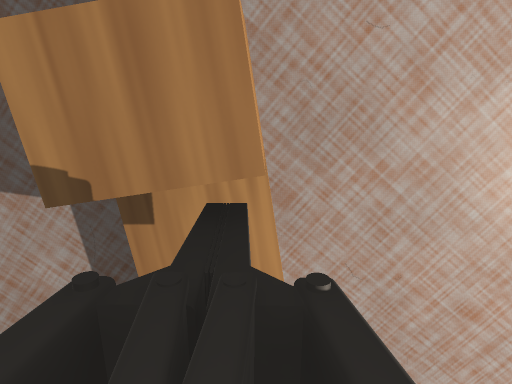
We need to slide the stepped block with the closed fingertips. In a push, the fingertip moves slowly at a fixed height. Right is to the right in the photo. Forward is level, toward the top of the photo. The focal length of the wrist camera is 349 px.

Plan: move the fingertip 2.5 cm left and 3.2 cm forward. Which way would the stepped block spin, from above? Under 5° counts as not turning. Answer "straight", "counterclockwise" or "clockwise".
straight

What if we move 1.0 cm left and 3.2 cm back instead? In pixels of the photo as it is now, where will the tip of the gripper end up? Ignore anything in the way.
(202, 316)

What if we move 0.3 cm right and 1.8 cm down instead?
(238, 214)

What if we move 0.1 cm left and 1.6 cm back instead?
(226, 277)

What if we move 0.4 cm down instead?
(228, 229)
